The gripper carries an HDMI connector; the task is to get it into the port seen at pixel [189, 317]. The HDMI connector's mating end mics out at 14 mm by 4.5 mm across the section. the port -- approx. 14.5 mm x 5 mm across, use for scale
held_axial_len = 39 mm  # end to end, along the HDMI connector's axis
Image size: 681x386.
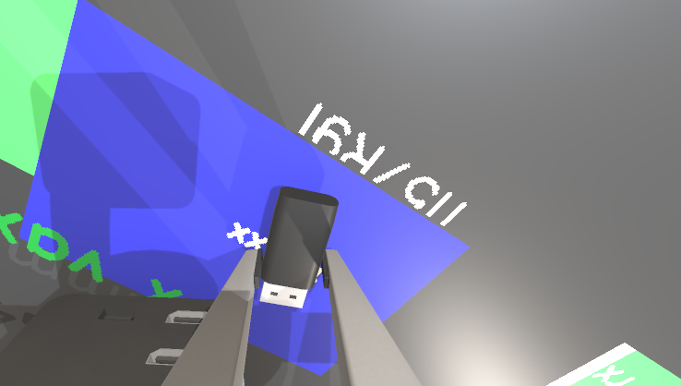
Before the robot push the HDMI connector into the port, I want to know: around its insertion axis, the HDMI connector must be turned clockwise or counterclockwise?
Clockwise

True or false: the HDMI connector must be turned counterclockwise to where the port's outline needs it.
False

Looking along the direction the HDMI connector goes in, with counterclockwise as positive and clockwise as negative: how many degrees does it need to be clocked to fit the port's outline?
-3.4°

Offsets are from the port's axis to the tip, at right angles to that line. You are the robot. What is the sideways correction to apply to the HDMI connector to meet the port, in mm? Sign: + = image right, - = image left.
-30.8 mm

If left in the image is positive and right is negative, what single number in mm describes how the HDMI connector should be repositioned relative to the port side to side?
+30.8 mm

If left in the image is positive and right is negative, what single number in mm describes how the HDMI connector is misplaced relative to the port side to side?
-30.8 mm

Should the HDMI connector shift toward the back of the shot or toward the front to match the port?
Toward the back

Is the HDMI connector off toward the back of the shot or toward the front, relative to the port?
Toward the front

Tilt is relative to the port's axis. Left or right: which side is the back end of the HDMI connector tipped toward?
Right

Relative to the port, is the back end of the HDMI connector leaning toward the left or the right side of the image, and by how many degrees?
Toward the right side, 13.3 degrees

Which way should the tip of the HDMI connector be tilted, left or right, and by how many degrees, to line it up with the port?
Right, 13.3 degrees
